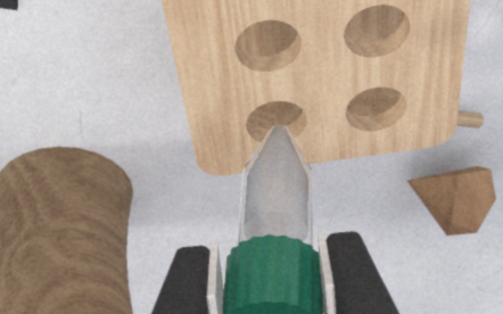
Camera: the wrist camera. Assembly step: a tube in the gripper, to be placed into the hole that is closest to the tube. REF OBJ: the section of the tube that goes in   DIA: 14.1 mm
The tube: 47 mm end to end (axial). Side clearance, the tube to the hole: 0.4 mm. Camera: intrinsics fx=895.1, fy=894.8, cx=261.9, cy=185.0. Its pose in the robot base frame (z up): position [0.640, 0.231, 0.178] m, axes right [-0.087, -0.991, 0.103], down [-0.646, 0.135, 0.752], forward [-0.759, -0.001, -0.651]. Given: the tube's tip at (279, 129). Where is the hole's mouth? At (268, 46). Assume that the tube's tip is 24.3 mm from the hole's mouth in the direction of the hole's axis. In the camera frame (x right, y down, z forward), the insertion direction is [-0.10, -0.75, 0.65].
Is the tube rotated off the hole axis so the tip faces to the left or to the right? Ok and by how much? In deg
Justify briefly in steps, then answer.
Tip at (279, 129)
30 mm back along its center line: (275, 247)
If it were straight, that would be at (298, 246)
The difference has a component of 23.4 px to the left
At about 5.45 px/mm, that's 23.4 / 5.45 = 4.3 mm
Its rear end leans asin(4.3 / 30) = 8° that way, so its tip points to the right
Answer: right, 8 degrees
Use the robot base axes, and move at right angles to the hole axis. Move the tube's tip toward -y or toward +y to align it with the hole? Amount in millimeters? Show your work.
Move to the right ≈ 0.5 mm, along [0.04, -1.00, 0.00]
Move further from the camera ≈ -1.6 mm, along [-1.00, -0.04, 0.00]
y: 0.5 × -1.0 + -1.6 × -0.04 = -0.4 mm
Answer: -y, 0.4 mm
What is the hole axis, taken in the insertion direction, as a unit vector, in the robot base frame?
[0.00, 0.00, -1.00]
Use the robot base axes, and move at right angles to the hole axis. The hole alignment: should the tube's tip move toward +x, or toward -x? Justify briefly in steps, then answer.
Move to the right ≈ 0.5 mm, along [0.04, -1.00, 0.00]
Move further from the camera ≈ -1.6 mm, along [-1.00, -0.04, 0.00]
x: 0.5 × 0.04 + -1.6 × -1.0 = 1.6 mm
Answer: +x
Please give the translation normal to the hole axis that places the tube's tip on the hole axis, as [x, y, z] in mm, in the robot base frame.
[1.6, -0.4, 0.0]
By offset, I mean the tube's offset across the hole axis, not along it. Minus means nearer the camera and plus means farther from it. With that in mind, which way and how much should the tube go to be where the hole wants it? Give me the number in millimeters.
-1.6 mm
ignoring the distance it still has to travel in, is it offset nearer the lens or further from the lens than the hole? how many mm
further from the lens, 1.6 mm
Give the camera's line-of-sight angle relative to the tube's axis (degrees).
46 degrees
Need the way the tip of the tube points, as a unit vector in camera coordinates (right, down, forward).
[0.04, -0.76, 0.65]
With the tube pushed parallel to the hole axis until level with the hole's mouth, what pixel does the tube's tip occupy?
(266, 52)
